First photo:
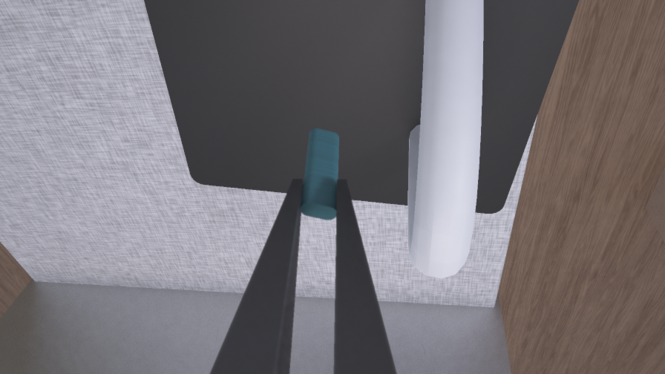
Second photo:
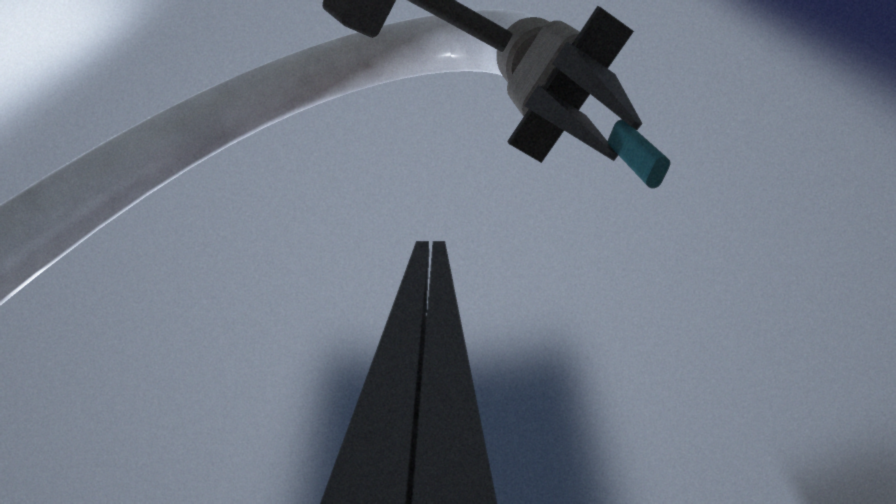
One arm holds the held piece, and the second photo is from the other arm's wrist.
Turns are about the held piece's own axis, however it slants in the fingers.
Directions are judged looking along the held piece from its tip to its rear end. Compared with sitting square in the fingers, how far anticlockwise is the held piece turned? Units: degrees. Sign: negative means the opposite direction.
15
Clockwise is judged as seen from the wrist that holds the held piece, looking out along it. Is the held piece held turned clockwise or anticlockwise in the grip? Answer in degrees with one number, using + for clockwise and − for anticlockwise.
15
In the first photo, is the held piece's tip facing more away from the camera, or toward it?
Away
